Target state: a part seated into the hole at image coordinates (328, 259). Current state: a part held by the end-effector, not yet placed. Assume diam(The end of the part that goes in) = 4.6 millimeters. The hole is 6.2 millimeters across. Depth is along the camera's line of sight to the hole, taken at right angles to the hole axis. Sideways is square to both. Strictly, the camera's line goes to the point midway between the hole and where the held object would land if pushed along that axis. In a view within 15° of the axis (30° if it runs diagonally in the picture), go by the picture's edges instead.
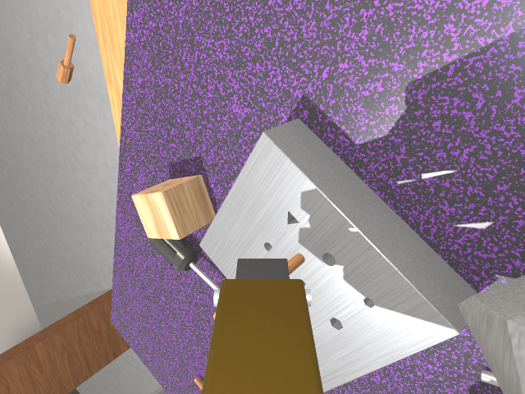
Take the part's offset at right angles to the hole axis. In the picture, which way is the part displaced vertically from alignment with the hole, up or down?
Up

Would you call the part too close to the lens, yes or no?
No
